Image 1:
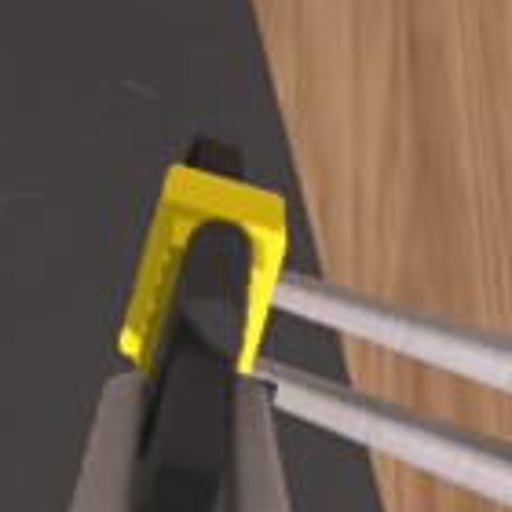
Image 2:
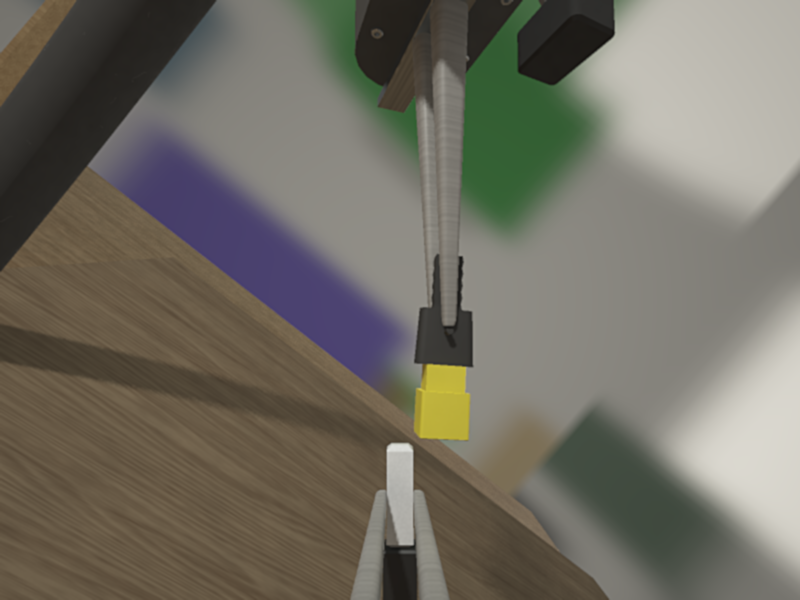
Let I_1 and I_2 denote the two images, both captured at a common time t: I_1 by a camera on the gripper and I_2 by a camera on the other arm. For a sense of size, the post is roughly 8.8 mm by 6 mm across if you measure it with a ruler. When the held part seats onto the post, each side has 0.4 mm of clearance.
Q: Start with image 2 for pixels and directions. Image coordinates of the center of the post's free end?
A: (399, 444)
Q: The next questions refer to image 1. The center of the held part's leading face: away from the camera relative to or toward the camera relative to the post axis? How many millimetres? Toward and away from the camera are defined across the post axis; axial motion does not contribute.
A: Toward, 16 mm
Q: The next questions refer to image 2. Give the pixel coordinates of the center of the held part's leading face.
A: (440, 435)
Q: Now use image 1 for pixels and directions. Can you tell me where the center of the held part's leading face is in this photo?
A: (208, 248)
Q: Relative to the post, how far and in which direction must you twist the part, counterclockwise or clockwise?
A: Twist it 7° clockwise.
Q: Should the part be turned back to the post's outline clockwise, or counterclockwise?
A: clockwise
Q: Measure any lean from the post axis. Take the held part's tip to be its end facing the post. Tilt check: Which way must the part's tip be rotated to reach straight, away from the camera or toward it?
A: The tip must be rotated 5° toward the camera.
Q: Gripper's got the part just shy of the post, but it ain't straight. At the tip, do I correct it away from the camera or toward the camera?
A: Toward
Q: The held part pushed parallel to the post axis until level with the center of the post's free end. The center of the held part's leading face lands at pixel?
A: (208, 243)
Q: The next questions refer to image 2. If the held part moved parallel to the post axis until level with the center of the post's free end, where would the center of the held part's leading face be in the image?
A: (440, 440)
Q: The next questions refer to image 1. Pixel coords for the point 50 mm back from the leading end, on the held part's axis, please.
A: (185, 429)
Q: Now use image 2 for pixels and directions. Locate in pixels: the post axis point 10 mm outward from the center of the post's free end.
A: (399, 415)
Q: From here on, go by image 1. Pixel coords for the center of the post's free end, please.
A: (205, 367)
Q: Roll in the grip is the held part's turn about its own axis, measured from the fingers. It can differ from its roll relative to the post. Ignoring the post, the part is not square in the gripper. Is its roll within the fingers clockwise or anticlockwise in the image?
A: Clockwise
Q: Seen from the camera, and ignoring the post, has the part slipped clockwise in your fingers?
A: Yes
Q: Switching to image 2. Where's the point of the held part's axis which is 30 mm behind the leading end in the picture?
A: (444, 352)
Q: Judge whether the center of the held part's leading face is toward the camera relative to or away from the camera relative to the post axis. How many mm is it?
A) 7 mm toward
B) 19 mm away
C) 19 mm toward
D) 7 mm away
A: D
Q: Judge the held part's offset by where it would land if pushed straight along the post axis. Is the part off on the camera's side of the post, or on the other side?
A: the other side
